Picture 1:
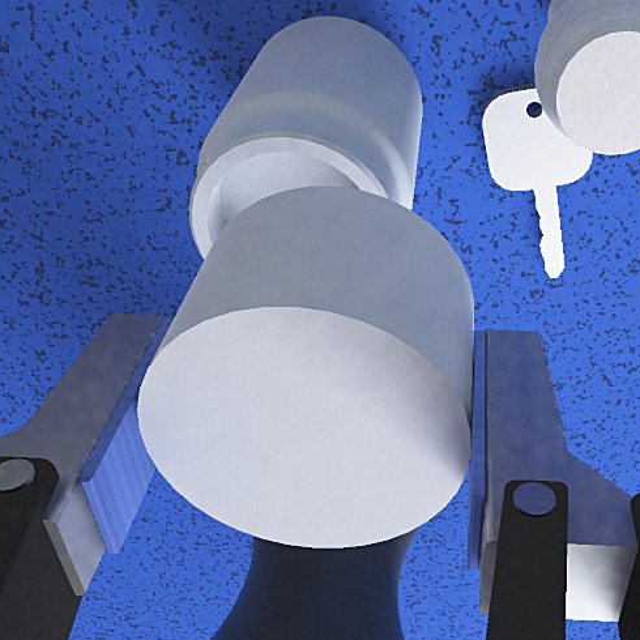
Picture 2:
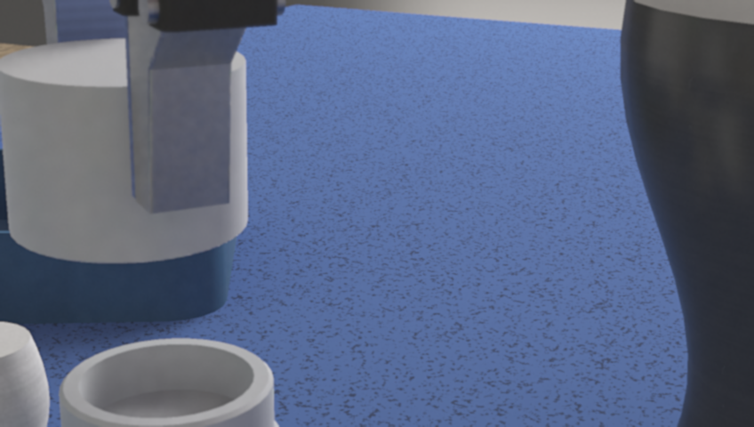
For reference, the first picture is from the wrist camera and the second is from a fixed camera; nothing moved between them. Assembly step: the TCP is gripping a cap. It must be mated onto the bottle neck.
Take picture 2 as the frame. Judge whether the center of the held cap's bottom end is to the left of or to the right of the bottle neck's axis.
Left

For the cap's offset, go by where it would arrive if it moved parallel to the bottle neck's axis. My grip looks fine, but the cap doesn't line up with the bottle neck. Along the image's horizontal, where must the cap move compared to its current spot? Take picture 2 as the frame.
To the right of it.

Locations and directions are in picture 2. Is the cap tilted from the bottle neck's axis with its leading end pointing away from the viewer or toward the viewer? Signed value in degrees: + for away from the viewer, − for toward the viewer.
1.0

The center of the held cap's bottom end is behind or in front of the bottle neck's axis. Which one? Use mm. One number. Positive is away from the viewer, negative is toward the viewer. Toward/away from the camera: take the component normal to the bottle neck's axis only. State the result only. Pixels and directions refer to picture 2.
11.0

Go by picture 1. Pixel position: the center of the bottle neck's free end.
(292, 231)

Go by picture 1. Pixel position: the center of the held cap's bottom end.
(339, 308)

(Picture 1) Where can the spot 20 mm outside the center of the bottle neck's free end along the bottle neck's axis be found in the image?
(272, 291)

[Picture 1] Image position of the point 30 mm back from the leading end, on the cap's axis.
(305, 442)

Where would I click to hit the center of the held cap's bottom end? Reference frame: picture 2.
(130, 222)

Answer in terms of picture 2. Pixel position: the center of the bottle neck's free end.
(167, 378)

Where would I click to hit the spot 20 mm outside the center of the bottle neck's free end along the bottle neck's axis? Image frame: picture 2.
(162, 275)

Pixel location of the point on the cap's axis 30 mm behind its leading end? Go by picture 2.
(123, 60)

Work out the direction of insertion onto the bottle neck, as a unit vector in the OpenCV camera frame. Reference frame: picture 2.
[-0.01, 0.95, 0.30]

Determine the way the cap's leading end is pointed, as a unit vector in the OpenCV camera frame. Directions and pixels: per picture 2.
[-0.02, 0.95, 0.31]

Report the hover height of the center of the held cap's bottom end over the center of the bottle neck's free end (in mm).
26.6 mm

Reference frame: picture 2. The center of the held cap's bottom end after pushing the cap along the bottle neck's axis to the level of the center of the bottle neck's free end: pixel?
(138, 356)

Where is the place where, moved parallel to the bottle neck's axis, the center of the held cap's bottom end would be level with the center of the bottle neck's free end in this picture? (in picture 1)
(357, 225)

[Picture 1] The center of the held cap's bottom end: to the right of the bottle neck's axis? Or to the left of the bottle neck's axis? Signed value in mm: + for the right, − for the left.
10.9

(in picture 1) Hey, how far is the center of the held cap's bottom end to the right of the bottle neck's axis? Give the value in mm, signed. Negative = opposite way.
10.9
